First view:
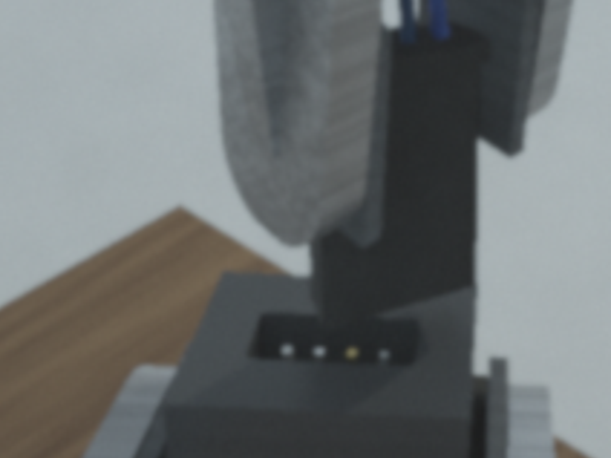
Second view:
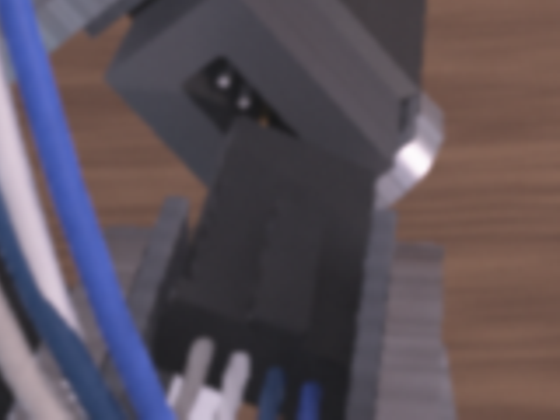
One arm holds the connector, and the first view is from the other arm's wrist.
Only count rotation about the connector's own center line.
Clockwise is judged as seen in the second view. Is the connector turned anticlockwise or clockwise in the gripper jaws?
clockwise

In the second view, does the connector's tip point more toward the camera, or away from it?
away
